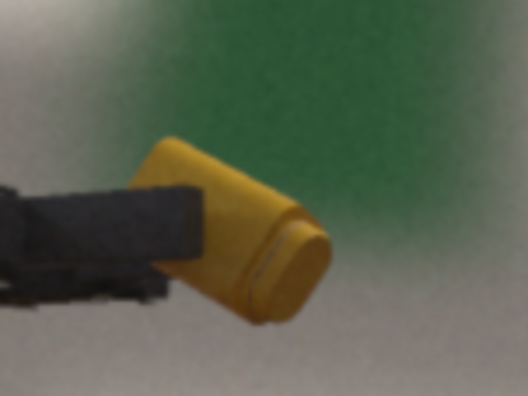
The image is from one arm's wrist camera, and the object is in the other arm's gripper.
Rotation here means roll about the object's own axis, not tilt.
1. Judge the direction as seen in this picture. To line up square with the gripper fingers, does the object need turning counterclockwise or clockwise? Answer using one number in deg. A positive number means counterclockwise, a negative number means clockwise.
20.1

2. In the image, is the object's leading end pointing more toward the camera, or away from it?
Toward
